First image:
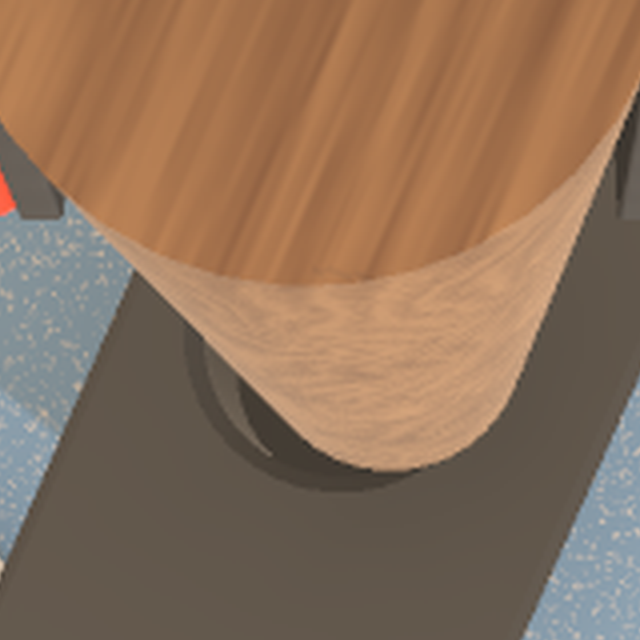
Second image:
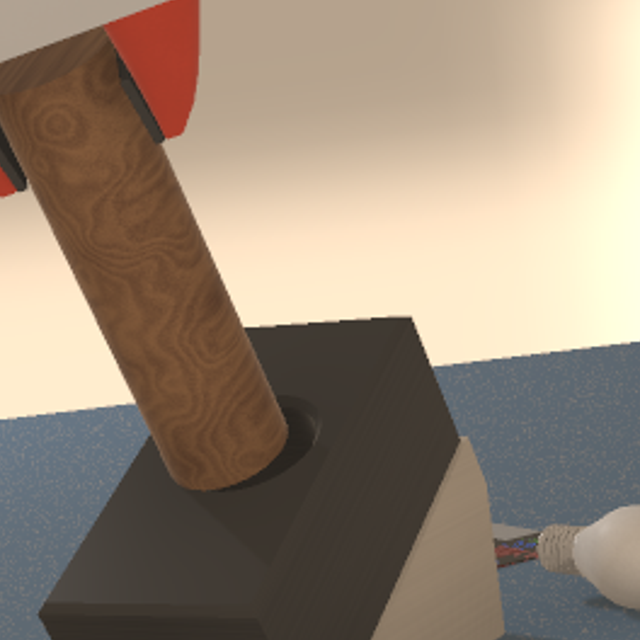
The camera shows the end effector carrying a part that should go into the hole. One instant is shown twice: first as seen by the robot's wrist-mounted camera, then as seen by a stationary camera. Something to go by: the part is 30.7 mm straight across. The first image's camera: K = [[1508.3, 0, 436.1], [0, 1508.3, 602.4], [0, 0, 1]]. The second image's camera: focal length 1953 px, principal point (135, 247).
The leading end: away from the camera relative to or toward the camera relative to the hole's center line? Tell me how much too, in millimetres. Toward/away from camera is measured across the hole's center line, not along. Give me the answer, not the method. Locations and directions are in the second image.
Away, 1.4 mm
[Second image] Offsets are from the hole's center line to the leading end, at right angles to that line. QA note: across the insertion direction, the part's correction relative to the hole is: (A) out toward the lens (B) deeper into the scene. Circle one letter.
A
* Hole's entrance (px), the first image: (340, 335)
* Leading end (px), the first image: (390, 336)
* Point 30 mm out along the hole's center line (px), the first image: (320, 285)
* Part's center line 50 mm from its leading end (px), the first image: (371, 240)
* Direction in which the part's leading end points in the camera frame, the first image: [0.00, -0.02, 1.00]
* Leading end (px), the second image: (228, 448)
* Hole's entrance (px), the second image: (250, 442)
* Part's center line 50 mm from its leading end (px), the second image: (150, 282)
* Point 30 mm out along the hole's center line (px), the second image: (205, 343)
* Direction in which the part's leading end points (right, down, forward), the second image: [0.38, 0.81, 0.44]
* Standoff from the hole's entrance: 0.2 mm
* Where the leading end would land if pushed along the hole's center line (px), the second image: (228, 448)
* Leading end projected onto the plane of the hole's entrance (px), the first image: (390, 336)
